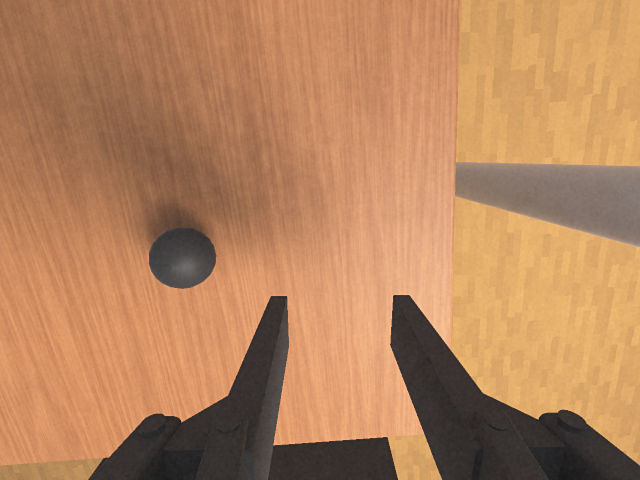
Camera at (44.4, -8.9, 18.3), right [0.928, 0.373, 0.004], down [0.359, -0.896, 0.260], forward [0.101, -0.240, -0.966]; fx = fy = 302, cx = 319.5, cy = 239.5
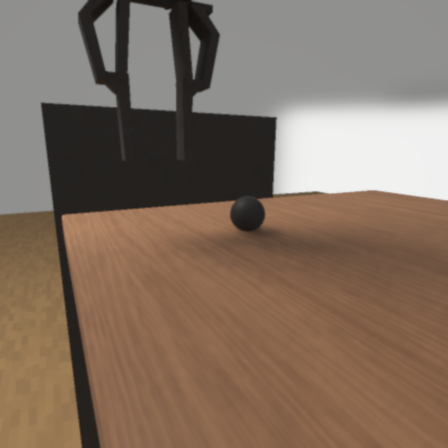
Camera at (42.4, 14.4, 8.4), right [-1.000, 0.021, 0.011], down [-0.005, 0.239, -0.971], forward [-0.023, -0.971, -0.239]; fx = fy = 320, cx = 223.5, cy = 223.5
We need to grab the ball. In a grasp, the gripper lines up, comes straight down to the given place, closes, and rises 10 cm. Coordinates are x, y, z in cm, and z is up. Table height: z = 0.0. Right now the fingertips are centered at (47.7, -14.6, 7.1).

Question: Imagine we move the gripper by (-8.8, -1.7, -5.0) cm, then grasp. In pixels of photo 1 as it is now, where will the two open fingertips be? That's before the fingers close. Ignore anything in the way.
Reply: (138, 247) and (215, 247)

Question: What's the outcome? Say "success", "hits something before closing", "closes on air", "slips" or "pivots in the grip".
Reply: success

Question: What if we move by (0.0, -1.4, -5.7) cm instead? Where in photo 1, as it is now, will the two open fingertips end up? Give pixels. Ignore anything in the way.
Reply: (289, 291) and (360, 291)

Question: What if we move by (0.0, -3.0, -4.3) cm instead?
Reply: (277, 326) and (351, 325)

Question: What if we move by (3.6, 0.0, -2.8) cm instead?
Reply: (359, 317) and (442, 316)

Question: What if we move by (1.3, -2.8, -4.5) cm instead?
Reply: (300, 329) and (373, 329)
